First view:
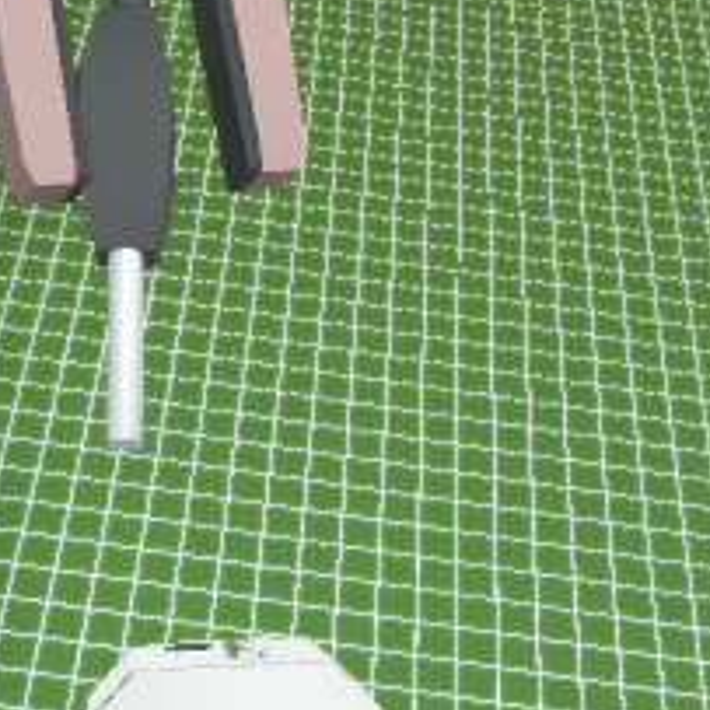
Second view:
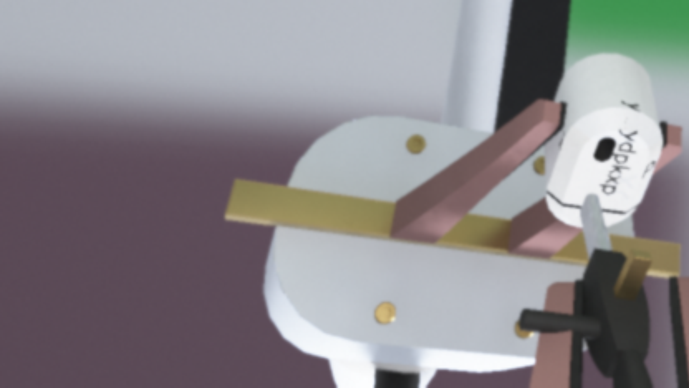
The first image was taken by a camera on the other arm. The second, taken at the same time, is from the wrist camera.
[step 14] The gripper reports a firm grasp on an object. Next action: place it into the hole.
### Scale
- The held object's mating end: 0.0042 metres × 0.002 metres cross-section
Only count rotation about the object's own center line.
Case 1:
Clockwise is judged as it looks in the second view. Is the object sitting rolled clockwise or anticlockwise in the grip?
clockwise
